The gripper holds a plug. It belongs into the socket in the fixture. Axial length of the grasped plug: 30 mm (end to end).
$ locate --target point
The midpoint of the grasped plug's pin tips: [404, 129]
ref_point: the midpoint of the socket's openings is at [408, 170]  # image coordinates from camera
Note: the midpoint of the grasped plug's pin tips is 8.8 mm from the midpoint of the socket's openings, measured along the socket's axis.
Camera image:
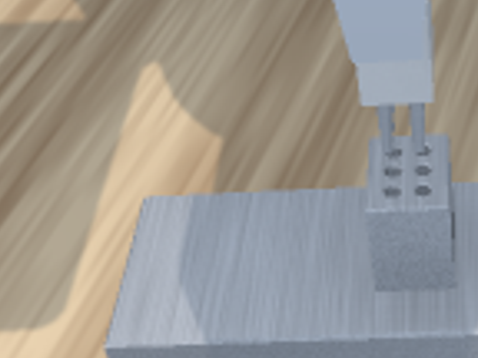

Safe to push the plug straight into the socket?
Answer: Yes. It's lined up and straight, so guide it straight in.
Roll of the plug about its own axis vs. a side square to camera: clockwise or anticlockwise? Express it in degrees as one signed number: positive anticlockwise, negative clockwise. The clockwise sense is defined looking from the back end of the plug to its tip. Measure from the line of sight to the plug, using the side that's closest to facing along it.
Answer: -4
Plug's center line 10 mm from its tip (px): [399, 81]
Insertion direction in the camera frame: [0.09, 0.75, 0.66]
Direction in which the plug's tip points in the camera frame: [0.09, 0.75, 0.66]
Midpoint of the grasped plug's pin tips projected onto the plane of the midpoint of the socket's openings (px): [408, 169]
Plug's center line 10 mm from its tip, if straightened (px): [399, 81]
